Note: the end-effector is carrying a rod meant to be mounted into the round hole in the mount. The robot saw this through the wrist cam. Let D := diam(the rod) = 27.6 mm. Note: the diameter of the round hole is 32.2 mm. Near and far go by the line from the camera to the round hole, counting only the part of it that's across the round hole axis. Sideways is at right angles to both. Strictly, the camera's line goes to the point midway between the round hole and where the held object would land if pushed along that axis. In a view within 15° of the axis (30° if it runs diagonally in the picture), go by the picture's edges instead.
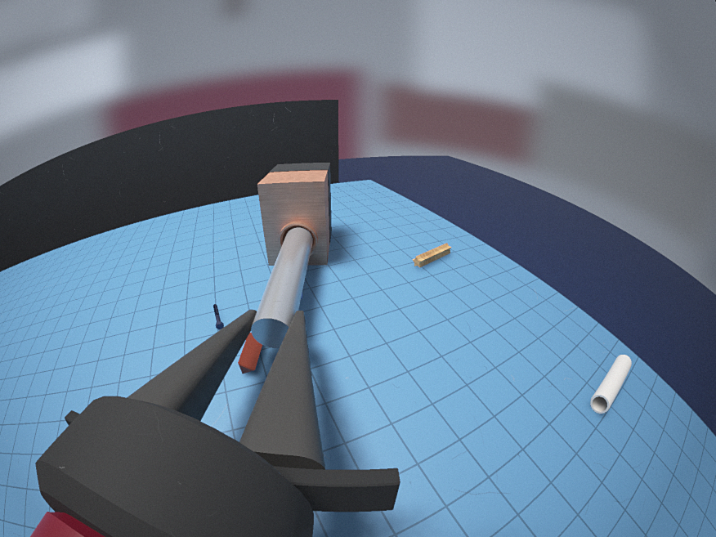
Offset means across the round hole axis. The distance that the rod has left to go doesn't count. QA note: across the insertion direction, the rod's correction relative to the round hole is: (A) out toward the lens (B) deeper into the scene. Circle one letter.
B

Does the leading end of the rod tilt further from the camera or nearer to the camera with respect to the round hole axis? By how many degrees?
Nearer, 0.8 degrees

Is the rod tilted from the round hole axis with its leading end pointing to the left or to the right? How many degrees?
Left, 0.3 degrees

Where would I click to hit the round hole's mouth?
[297, 241]

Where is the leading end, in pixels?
[299, 240]

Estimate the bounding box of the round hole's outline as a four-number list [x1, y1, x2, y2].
[282, 227, 313, 255]

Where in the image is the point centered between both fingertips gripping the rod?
[276, 315]

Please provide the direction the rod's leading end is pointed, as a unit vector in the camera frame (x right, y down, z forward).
[0.00, -0.56, 0.83]

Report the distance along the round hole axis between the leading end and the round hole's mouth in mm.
0 mm

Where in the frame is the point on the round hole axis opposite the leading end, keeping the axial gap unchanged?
[297, 241]

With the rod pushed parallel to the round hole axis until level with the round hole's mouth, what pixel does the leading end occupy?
[299, 240]
